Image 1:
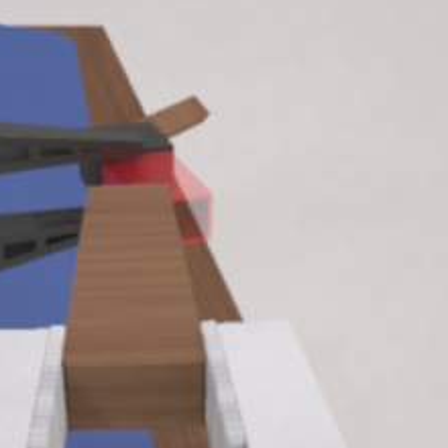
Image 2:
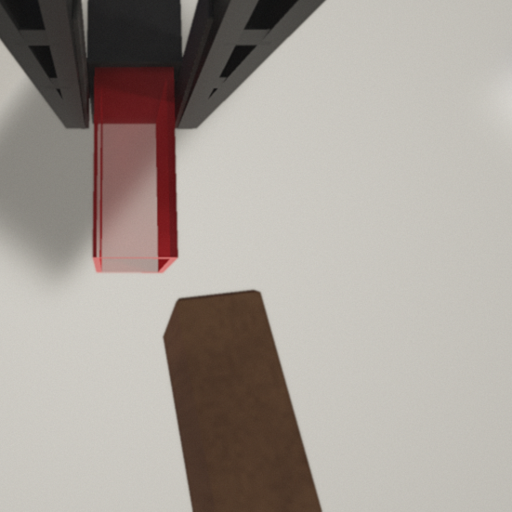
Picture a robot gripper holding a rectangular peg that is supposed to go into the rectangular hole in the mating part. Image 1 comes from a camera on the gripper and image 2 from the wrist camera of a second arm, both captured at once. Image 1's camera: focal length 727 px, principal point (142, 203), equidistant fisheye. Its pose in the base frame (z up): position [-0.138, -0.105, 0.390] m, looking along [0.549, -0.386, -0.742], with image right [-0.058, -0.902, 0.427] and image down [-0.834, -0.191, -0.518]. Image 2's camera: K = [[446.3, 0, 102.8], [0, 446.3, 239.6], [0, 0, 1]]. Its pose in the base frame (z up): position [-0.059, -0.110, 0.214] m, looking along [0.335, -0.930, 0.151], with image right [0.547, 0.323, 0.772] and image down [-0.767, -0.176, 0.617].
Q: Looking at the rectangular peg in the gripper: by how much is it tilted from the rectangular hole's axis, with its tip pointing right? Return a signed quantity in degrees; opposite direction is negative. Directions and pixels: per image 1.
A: 15
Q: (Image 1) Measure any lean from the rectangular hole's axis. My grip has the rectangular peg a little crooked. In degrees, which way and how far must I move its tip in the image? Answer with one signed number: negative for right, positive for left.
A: 15°
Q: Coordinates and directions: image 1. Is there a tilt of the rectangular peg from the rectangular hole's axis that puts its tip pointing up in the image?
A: no
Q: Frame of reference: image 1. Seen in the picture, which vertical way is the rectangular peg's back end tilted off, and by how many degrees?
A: Up, 7°
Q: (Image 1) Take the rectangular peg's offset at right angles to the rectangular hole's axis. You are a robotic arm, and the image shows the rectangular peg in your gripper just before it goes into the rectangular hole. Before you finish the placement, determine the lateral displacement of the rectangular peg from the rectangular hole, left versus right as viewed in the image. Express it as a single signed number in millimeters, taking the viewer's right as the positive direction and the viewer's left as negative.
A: -16.0 mm
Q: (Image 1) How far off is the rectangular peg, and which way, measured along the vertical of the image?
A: 11.1 mm toward the top
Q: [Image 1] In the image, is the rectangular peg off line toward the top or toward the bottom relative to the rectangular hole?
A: Toward the top
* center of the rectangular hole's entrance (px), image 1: (173, 222)
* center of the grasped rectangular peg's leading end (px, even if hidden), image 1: (128, 206)
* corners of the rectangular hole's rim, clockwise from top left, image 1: (137, 206), (208, 197), (207, 237), (138, 247)
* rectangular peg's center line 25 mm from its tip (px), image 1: (130, 239)
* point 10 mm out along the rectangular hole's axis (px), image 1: (185, 237)
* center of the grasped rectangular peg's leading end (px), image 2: (204, 313)
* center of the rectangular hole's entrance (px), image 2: (132, 266)
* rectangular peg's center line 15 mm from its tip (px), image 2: (225, 408)
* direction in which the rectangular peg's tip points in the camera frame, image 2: [-0.11, -0.89, 0.44]
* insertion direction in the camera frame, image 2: [0.01, -0.98, 0.19]
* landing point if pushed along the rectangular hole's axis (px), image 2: (202, 254)
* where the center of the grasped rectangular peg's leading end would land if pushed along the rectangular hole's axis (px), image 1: (119, 192)
